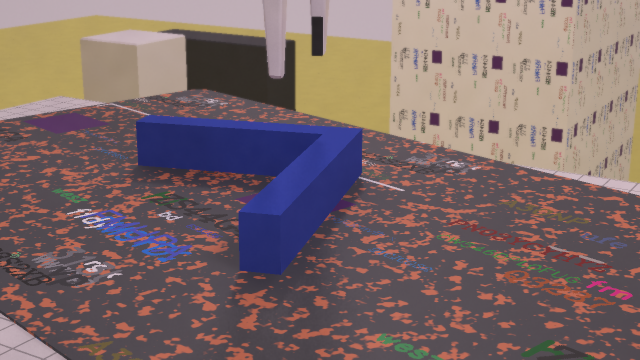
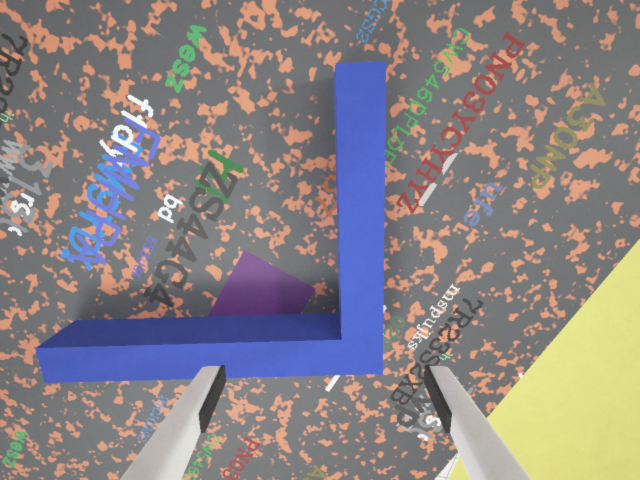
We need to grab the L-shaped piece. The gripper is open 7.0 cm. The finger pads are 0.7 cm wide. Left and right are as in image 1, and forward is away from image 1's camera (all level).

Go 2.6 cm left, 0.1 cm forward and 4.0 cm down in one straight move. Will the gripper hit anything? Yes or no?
No
